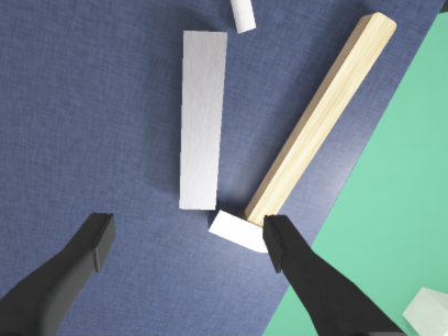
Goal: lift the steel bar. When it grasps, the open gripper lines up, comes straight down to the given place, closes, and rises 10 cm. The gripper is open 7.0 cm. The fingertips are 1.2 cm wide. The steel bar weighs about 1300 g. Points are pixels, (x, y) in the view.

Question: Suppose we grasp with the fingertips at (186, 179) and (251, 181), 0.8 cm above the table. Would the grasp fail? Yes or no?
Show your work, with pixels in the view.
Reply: Way in: a finger hits the steel bar at (184, 191).
Answer: Yes
